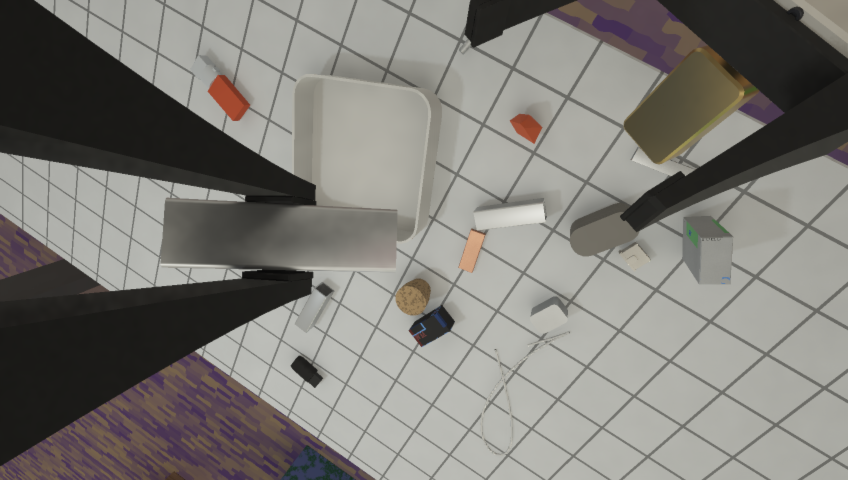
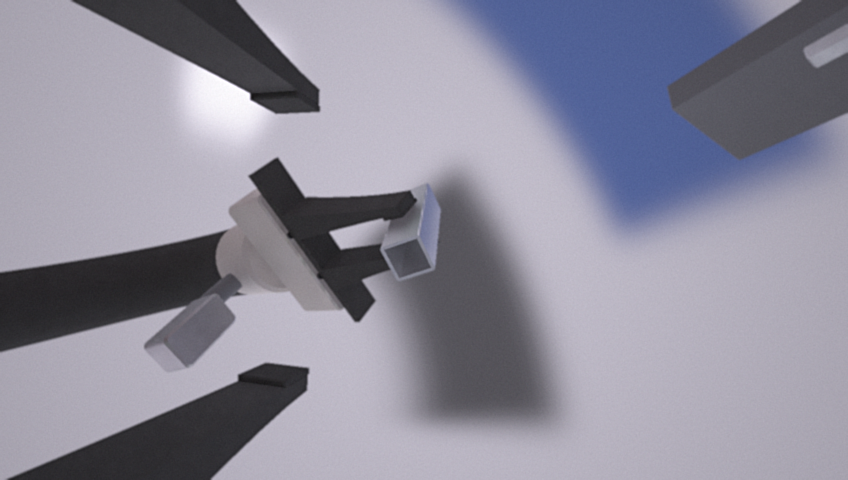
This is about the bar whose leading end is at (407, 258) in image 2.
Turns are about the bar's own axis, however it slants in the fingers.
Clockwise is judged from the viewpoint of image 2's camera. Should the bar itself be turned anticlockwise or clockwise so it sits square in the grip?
Anticlockwise
